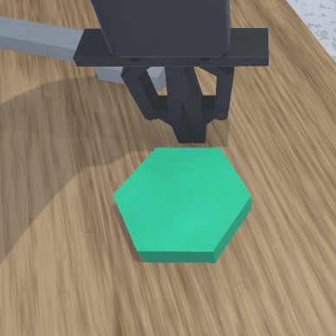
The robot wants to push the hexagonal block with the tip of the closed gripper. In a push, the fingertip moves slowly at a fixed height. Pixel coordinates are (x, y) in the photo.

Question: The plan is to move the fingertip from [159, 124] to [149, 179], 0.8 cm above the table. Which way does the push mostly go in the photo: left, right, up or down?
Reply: down

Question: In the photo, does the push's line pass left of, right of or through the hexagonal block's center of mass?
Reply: Left of it

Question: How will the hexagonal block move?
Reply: It slides, and turns counterclockwise by about 15° (seen from above).
